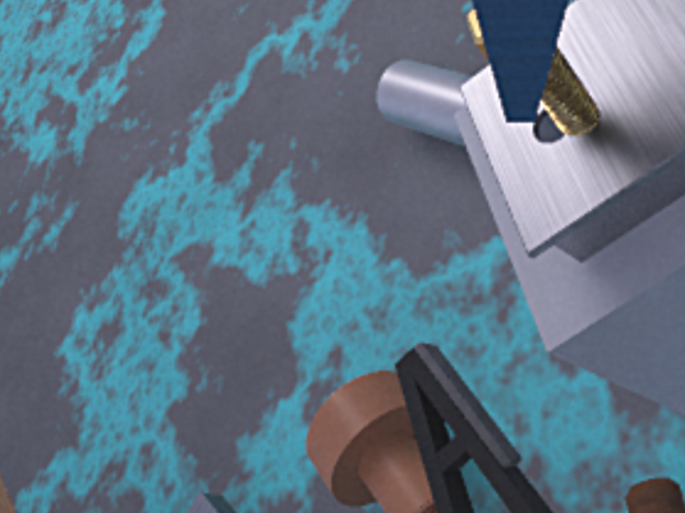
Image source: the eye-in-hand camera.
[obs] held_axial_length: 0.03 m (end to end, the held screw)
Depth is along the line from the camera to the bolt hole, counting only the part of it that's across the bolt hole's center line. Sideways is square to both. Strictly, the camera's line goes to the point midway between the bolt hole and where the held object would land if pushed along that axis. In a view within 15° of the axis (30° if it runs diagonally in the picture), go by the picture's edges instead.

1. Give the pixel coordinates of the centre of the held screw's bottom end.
(581, 119)
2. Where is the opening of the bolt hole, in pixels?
(552, 123)
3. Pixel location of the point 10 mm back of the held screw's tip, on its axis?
(556, 85)
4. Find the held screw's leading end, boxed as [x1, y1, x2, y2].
[561, 102, 600, 137]
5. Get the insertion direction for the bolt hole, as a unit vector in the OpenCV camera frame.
[0.52, 0.43, 0.73]
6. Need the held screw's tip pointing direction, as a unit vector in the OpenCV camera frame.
[0.46, 0.59, 0.66]
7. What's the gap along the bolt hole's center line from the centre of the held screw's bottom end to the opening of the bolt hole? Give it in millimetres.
1.7 mm
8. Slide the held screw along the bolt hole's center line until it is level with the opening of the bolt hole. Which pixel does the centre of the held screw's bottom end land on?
(585, 123)
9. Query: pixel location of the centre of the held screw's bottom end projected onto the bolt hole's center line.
(547, 119)
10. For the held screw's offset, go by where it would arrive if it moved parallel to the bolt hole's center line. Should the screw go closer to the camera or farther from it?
Farther
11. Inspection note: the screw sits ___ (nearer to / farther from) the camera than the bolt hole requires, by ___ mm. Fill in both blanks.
Nearer to, 6.1 mm
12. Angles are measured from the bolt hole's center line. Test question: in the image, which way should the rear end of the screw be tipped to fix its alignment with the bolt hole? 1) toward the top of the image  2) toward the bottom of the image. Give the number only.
2
